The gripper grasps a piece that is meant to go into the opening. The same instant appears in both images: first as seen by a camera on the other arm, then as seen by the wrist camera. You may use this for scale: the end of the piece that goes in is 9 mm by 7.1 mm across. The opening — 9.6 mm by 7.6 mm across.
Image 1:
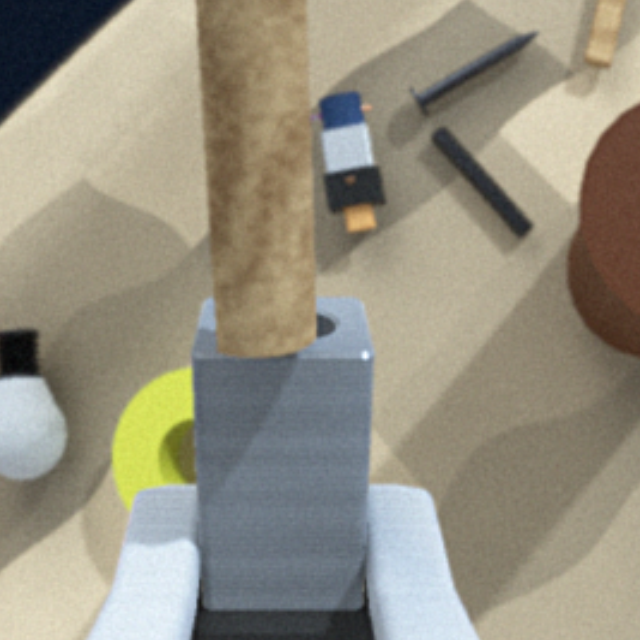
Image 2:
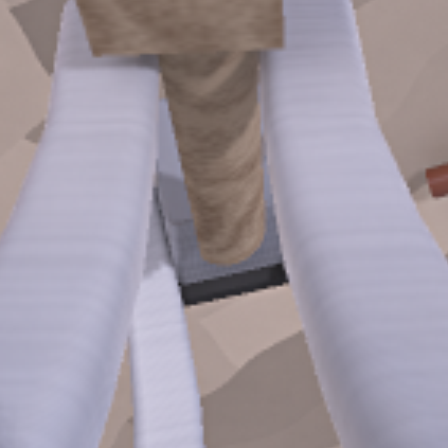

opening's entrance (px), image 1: (282, 322)
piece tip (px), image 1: (260, 336)
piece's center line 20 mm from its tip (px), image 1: (248, 87)
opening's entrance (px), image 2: (220, 149)
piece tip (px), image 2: (224, 225)
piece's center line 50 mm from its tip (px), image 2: (195, 32)
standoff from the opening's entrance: 0.0022 m
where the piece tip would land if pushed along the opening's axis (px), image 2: (224, 231)
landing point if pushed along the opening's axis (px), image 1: (260, 362)

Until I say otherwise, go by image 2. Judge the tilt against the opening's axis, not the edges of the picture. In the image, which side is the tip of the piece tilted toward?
Right

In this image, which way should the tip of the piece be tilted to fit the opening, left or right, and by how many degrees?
Left, 2.1 degrees

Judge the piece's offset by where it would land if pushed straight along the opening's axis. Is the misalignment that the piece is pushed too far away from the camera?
No

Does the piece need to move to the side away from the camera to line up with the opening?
Yes

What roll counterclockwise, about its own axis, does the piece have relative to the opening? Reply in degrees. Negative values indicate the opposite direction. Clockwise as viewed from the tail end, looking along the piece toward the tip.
-11.4

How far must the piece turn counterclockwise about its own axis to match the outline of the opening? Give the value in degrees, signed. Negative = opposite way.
+11.4
